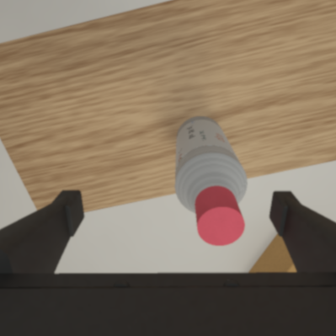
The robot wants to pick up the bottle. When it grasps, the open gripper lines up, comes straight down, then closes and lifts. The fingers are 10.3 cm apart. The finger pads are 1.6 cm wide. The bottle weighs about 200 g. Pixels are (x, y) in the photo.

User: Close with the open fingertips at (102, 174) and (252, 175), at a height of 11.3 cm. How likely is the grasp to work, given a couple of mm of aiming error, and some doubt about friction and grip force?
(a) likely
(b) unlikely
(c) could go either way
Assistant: c
